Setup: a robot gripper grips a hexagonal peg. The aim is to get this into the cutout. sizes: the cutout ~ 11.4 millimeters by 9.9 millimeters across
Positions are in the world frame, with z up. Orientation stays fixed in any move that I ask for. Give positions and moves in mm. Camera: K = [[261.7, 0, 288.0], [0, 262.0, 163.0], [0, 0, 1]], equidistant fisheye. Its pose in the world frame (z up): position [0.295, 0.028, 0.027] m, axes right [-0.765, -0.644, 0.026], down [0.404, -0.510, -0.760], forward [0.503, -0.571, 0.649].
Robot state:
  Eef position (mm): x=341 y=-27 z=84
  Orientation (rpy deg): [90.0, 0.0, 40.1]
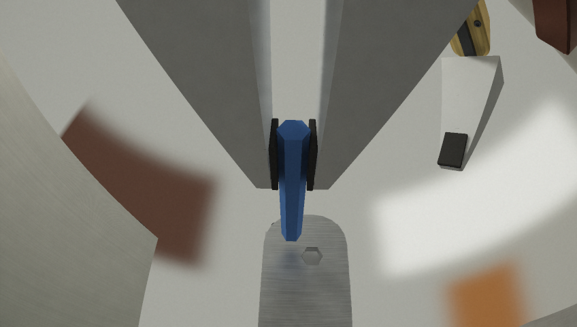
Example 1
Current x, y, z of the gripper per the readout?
x=341 y=-27 z=84

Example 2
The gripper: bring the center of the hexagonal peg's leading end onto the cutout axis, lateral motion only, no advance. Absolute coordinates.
x=332 y=-34 z=78

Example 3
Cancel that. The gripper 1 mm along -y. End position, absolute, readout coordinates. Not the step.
x=341 y=-28 z=84
